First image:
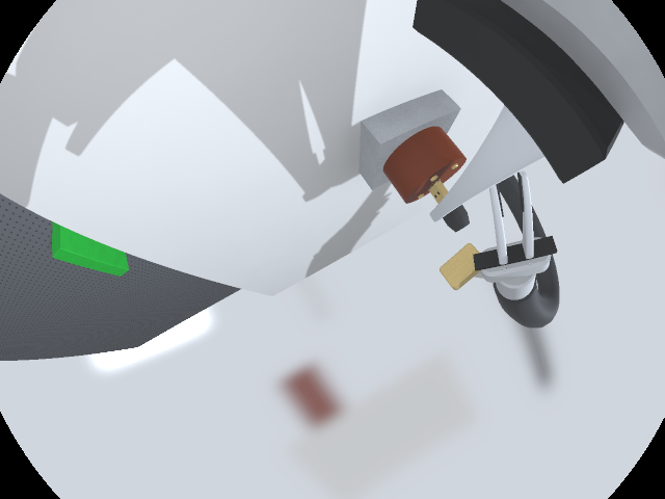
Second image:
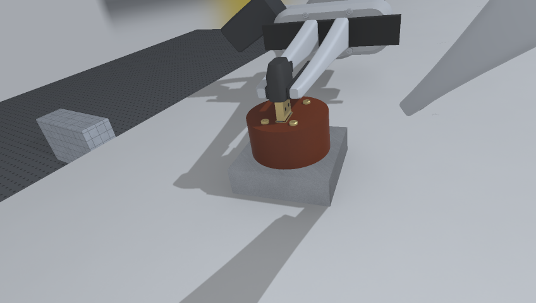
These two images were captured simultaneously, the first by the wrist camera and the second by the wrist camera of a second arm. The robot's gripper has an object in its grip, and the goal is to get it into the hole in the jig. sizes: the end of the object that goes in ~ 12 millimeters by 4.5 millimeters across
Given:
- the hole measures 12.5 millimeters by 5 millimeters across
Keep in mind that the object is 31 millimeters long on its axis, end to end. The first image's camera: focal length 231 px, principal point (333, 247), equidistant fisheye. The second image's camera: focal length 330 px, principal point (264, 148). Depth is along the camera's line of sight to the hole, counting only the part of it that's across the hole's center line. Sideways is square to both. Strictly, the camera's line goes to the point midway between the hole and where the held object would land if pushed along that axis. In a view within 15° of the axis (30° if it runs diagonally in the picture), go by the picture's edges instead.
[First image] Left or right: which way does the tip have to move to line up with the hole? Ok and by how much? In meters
0.0000 m
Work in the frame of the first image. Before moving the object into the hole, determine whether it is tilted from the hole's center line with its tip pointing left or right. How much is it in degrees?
0°
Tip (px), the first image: (434, 185)
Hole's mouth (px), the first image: (434, 184)
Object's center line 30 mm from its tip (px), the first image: (461, 226)
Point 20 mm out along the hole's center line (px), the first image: (452, 212)
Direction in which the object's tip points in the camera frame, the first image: [-0.50, -0.85, 0.17]
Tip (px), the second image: (284, 116)
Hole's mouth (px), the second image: (284, 116)
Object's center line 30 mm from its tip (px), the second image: (277, 62)
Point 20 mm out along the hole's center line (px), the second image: (280, 82)
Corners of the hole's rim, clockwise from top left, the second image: (283, 111), (292, 112), (285, 122), (276, 121)
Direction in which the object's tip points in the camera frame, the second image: [0.14, 0.85, 0.51]
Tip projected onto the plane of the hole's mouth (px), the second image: (284, 116)
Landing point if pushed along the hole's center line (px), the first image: (434, 184)
